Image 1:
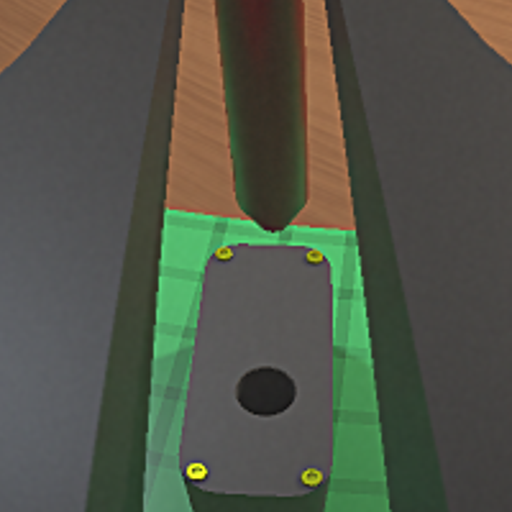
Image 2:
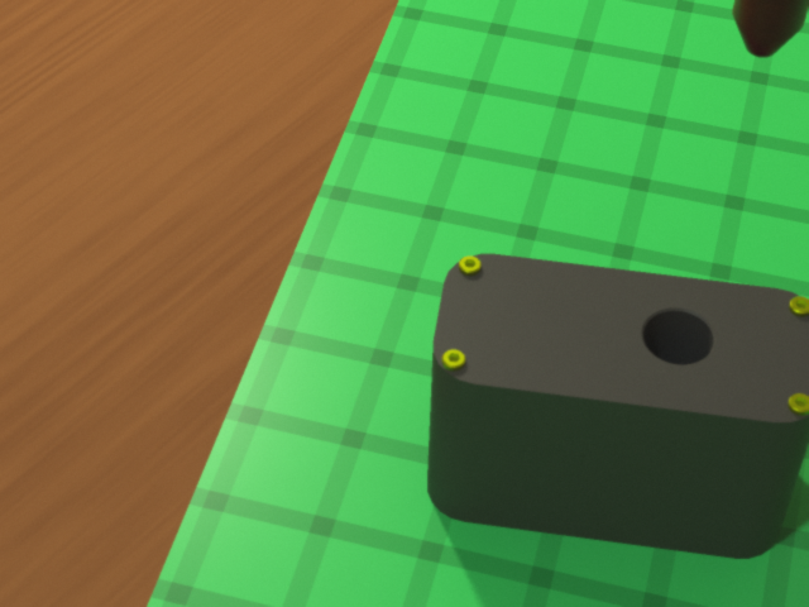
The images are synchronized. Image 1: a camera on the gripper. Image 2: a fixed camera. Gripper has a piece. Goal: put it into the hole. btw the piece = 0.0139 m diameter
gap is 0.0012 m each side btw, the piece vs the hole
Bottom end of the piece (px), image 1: (274, 220)
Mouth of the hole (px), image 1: (265, 391)
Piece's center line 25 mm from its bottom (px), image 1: (267, 132)
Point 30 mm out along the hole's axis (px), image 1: (264, 341)
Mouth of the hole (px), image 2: (678, 336)
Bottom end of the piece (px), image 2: (761, 46)
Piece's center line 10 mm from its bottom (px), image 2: (770, 8)
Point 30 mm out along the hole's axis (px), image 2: (696, 248)
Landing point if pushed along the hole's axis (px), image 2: (698, 330)
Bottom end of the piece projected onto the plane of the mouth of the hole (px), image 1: (274, 404)

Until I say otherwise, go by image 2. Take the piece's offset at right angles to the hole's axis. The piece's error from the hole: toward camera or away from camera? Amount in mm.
Away from camera, 3.0 mm.

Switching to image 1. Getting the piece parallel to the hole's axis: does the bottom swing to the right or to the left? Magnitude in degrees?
2 degrees left

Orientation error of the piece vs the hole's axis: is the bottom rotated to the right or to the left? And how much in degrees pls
2 degrees right
